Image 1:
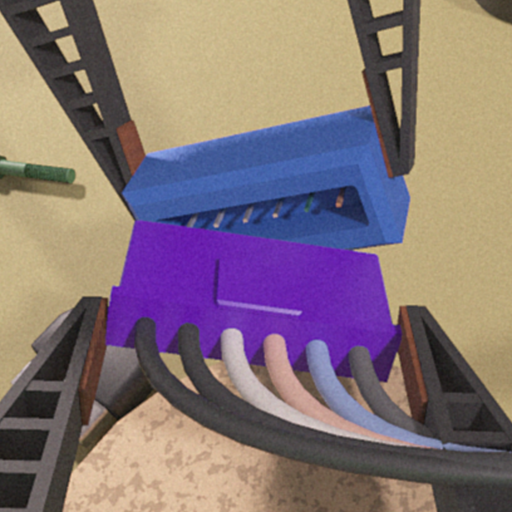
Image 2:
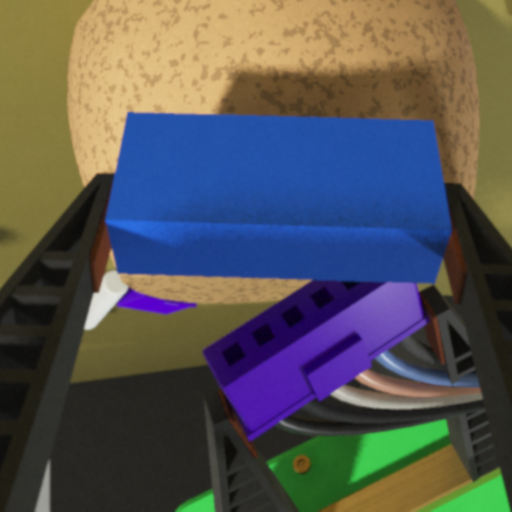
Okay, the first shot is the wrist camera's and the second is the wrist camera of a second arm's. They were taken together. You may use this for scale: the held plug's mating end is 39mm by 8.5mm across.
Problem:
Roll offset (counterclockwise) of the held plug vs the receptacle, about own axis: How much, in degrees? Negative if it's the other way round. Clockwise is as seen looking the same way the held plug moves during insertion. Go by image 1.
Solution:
-30
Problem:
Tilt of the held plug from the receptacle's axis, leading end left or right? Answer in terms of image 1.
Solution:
Left
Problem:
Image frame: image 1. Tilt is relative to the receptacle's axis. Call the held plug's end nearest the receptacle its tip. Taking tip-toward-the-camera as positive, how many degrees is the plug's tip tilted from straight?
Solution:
-10 degrees
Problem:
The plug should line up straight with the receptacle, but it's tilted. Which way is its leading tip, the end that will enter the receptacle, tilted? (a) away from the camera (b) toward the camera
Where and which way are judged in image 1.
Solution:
a
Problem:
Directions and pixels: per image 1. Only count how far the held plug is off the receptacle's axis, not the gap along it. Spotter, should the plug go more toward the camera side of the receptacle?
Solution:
No
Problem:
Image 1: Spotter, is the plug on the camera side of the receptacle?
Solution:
Yes
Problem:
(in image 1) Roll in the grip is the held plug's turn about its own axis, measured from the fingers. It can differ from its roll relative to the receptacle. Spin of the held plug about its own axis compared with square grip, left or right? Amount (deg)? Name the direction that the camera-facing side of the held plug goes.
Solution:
8° right
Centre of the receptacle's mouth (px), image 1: (258, 223)
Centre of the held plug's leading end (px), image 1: (253, 258)
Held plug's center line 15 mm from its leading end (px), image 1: (253, 316)
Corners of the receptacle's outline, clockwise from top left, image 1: (154, 220), (355, 184), (370, 226), (173, 256)
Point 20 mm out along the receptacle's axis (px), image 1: (228, 296)
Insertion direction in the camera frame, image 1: [0.26, -0.59, 0.76]
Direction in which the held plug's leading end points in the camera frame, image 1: [0.02, -0.52, 0.85]
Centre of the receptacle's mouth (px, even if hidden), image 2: (280, 230)
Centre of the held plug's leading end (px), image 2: (307, 306)
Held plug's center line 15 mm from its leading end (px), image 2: (324, 347)
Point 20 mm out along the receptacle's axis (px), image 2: (277, 294)
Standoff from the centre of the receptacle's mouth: 16.5 mm
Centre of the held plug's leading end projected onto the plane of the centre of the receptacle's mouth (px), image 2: (313, 253)
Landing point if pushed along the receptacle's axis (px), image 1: (276, 199)
